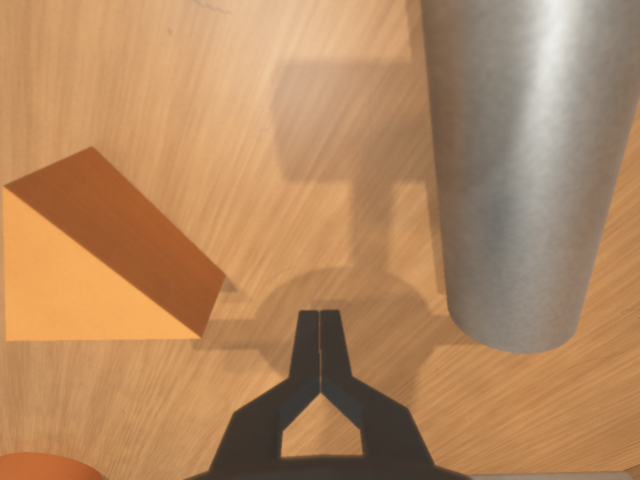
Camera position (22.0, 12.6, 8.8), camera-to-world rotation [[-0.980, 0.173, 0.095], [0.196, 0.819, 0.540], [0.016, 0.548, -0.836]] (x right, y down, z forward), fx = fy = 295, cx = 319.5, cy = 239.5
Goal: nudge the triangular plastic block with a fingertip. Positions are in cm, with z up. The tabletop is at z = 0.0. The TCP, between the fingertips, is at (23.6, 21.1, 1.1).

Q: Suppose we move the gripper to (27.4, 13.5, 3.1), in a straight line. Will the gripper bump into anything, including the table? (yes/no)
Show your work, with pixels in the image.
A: Path of the gripper's tip: (319, 319) to (54, 168)
Height above the table: 1.1 cm to 3.1 cm
Nothing is in the way.
Answer: no

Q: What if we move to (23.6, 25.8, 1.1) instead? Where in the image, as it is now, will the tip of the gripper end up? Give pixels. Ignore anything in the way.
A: (337, 387)
